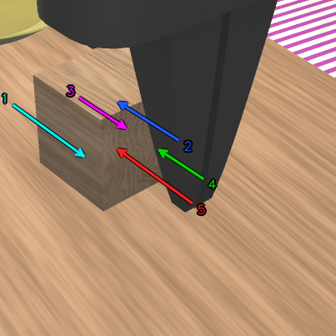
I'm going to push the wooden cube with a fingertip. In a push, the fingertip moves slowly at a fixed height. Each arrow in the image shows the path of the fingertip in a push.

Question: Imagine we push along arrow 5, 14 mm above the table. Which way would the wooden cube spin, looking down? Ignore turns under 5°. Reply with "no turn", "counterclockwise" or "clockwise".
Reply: no turn

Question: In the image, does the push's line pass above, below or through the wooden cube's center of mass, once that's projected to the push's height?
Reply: Through it

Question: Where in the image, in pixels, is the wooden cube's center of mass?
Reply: (110, 123)

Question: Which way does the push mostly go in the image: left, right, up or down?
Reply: left

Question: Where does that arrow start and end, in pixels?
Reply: From (191, 202) to (118, 149)
